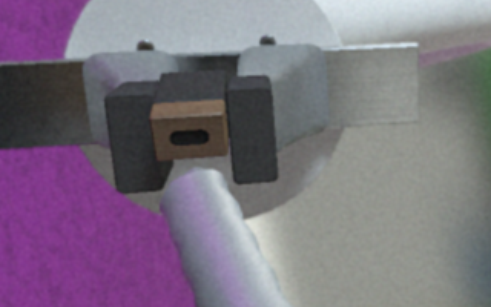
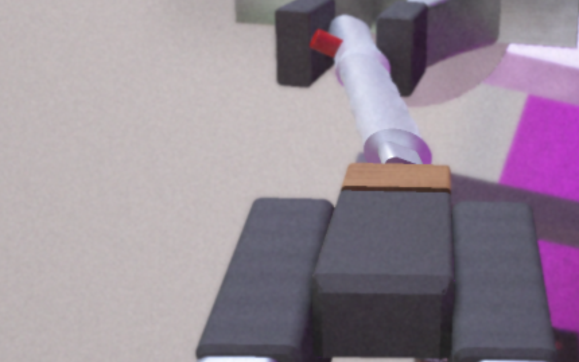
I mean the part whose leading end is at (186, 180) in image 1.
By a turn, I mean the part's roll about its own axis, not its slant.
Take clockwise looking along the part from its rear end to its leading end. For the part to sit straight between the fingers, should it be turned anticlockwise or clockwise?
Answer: Clockwise
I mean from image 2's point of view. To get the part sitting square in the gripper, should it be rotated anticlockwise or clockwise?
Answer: Anticlockwise
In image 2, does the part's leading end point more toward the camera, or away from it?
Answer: Toward
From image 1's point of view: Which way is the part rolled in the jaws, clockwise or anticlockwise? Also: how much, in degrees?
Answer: Anticlockwise, 26°
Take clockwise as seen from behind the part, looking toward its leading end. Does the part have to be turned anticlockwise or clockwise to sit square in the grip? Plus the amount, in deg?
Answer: Clockwise, 26°
